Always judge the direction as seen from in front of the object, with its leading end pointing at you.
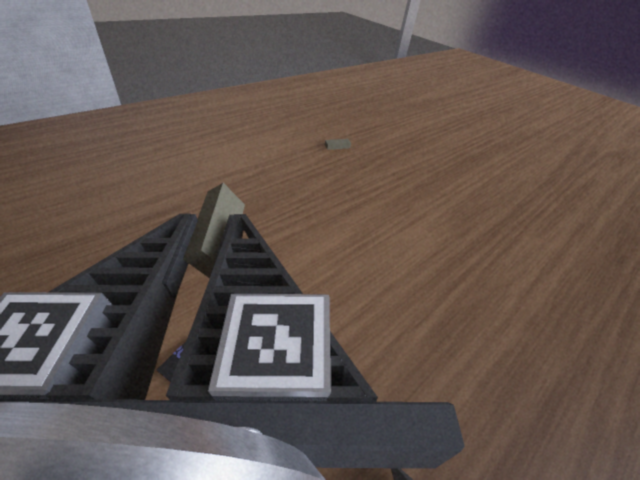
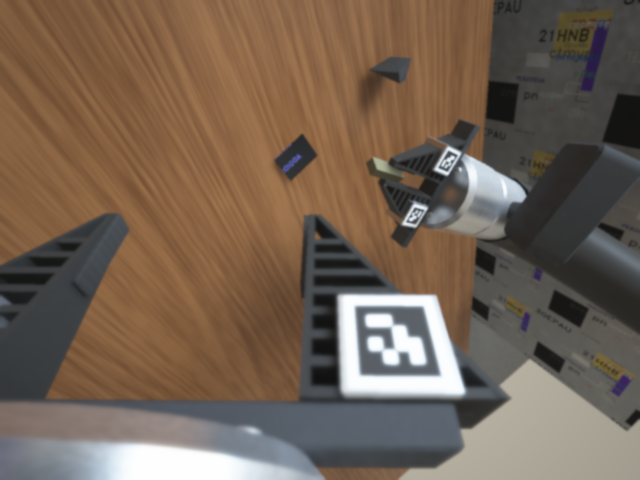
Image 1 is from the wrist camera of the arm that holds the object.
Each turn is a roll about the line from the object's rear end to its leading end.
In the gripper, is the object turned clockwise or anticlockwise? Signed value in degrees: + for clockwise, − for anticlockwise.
30

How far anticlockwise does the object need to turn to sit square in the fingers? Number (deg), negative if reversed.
30
